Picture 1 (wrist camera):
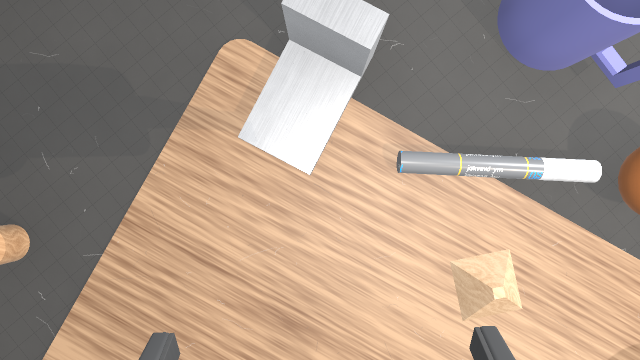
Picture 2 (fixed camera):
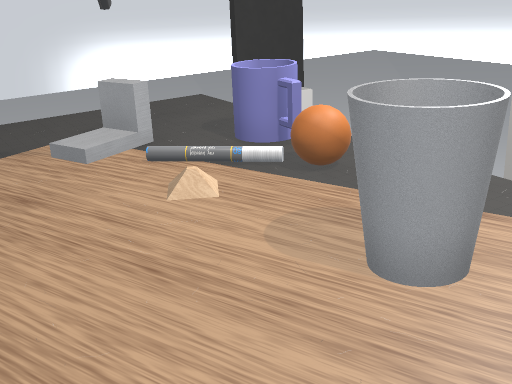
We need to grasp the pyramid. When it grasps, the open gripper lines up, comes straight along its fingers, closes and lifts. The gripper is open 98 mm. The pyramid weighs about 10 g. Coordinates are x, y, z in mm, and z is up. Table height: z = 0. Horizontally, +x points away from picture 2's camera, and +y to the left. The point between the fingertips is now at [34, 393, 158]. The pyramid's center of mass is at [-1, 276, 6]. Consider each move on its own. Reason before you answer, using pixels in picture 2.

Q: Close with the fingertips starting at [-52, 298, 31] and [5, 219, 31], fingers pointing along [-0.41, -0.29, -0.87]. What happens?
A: Open fingertips: [155, 176] and [256, 152]
Their height above the table: 31 mm
Way in: clear.
Between the pads: nothing. They close 20 mm to the side of it.
Answer: The fingers miss it, and close on air.

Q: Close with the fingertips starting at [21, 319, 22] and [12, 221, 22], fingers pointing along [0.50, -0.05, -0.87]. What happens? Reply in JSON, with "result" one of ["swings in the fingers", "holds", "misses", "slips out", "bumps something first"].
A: Open fingertips: [146, 161] and [253, 159]
Their height above the table: 22 mm
Way in: clear.
Between the pads: nothing. They close 5 mm to the side of it.
Answer: {"result": "misses"}
